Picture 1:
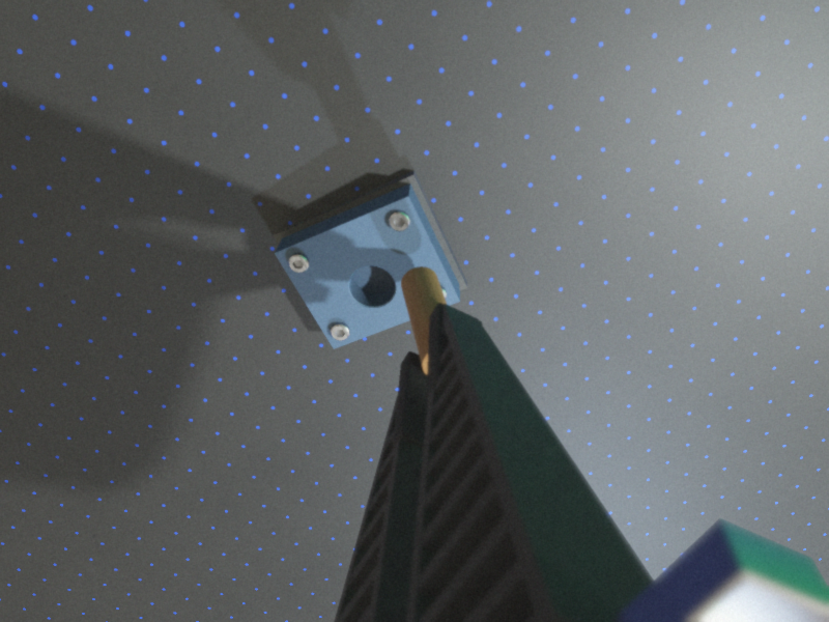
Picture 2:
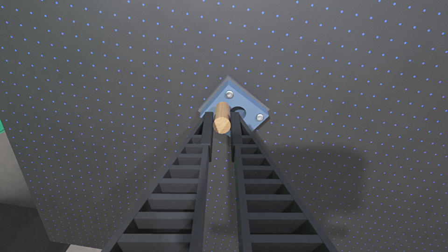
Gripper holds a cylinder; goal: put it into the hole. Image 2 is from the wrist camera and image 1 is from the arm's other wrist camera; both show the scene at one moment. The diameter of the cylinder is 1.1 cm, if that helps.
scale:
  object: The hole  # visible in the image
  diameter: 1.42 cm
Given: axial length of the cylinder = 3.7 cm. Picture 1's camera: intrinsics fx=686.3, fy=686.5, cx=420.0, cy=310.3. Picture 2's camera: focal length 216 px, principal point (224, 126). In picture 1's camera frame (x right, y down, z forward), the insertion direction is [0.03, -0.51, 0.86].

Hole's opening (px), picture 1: (372, 287)
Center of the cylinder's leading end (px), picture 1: (419, 282)
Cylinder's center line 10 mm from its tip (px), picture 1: (425, 302)
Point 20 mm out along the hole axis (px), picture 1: (365, 320)
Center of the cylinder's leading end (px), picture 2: (222, 108)
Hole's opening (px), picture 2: (237, 114)
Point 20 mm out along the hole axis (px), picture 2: (238, 127)
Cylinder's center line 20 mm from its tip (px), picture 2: (222, 116)
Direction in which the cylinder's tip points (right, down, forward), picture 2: [0.01, -0.36, 0.93]
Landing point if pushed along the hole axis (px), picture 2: (222, 103)
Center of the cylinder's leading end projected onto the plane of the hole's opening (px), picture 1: (420, 268)
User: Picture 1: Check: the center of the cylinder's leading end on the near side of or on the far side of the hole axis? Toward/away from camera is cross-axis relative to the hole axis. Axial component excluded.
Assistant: Near side
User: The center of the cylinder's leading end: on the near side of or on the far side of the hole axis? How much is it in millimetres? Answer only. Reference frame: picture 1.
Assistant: 8.5 mm to the near side
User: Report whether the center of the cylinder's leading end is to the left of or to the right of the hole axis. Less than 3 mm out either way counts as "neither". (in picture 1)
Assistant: Right
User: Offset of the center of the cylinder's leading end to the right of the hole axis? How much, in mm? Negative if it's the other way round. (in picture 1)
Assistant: 13.8
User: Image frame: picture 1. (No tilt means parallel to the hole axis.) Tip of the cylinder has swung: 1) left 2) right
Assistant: 1
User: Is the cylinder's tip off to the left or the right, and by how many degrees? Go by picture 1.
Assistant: The left, 12°
